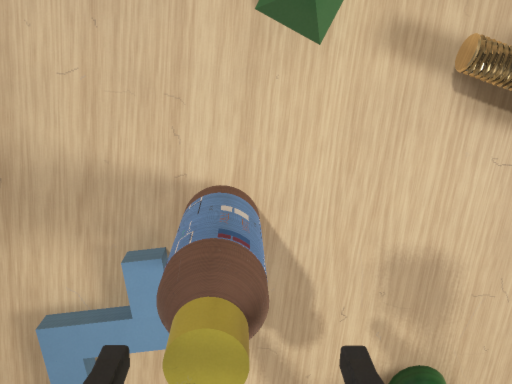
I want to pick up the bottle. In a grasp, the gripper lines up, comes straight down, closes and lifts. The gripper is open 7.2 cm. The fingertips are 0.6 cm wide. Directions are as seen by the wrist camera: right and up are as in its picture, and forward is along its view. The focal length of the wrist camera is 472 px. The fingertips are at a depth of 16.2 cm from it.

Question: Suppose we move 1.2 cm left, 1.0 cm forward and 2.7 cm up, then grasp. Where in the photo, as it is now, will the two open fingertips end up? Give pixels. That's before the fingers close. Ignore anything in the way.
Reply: (105, 273) and (303, 274)

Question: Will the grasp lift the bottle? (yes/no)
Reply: no
